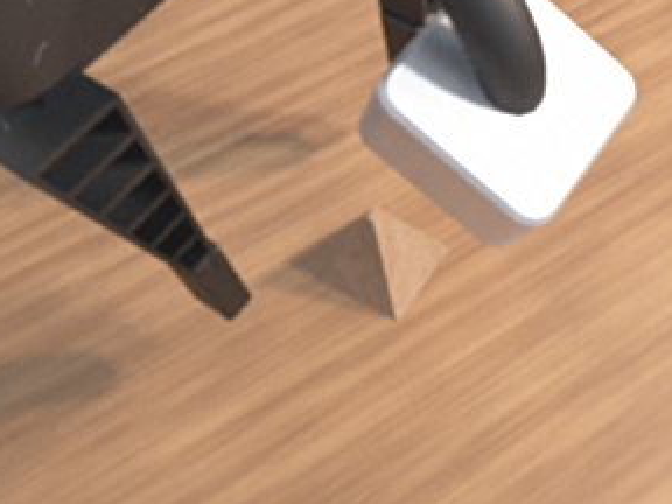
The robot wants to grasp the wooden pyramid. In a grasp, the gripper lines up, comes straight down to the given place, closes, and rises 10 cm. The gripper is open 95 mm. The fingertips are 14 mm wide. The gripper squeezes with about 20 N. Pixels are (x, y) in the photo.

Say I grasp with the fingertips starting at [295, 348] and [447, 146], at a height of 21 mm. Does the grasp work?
Yes.
